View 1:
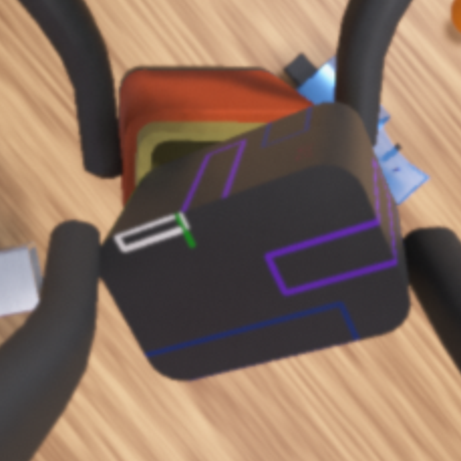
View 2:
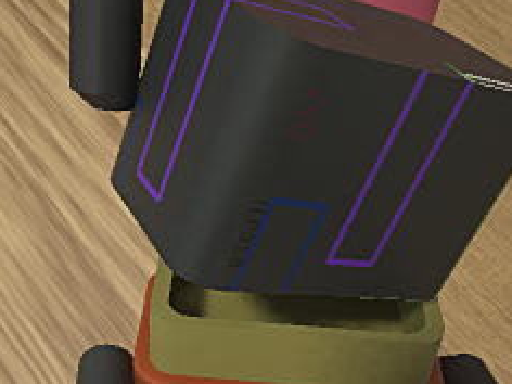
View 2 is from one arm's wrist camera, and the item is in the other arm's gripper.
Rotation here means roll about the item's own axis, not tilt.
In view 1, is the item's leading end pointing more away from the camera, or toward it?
away
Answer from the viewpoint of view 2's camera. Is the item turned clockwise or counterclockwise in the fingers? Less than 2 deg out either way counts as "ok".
counterclockwise
